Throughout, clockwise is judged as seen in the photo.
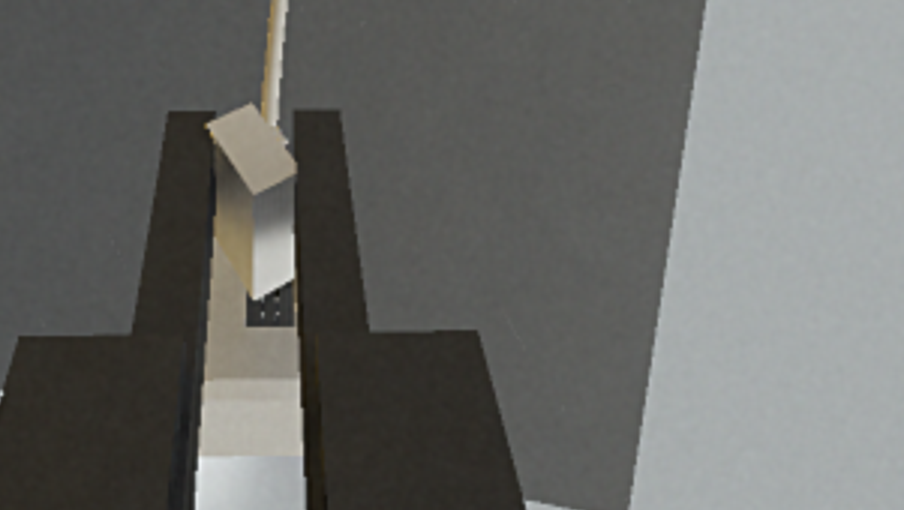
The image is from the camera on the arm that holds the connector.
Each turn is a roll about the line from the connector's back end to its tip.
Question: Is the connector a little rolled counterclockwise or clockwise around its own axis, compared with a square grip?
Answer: counterclockwise

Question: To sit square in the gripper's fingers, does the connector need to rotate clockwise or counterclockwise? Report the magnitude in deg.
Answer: 30° clockwise
